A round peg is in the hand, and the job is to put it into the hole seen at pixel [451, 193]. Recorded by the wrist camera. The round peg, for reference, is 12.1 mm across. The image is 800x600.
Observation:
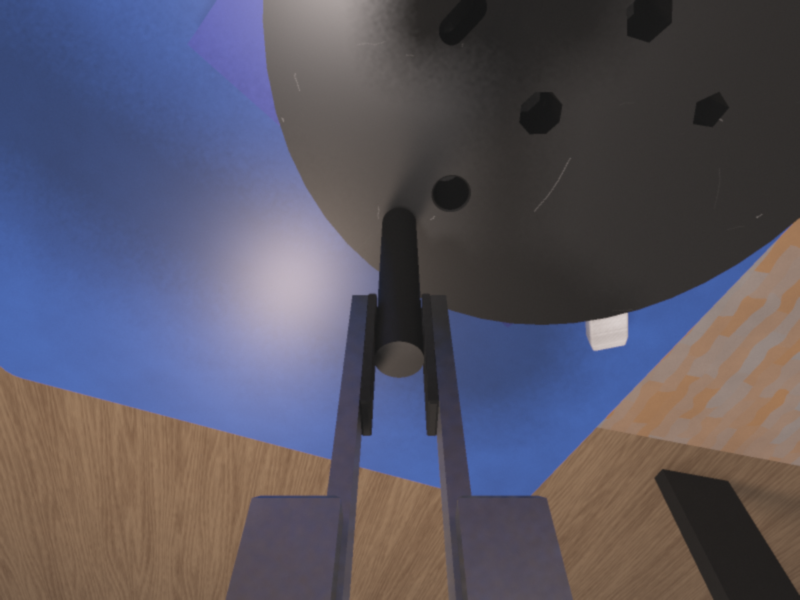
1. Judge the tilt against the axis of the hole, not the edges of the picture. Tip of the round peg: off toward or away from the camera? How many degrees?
Toward, 2°
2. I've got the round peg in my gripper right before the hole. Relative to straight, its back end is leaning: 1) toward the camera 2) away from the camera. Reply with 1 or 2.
2
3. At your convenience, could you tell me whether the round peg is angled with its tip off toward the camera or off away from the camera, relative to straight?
Toward
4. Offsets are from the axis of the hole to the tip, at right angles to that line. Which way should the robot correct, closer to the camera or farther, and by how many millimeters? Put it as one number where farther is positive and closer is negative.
-8.3 mm
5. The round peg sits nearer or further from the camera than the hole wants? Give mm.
Further, 8.3 mm.
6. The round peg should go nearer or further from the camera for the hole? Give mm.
Nearer, 8.3 mm.
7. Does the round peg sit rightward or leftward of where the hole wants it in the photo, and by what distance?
Leftward, 19.0 mm
